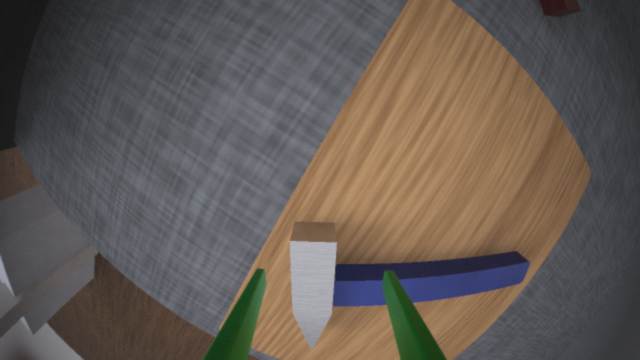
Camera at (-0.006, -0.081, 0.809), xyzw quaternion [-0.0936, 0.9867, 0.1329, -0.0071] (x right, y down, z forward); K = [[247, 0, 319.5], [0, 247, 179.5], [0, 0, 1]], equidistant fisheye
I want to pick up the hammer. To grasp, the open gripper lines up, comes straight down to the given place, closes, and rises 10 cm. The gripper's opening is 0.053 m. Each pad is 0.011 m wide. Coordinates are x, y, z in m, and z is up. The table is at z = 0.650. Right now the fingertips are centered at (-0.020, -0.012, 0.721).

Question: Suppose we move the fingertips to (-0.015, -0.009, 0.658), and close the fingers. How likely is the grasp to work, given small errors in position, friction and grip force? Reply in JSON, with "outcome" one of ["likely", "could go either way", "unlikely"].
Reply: {"outcome": "could go either way"}

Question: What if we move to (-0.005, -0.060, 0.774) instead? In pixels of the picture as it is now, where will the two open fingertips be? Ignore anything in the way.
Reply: (157, 231) and (441, 240)

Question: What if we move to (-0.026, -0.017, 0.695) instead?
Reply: (286, 242) and (385, 243)
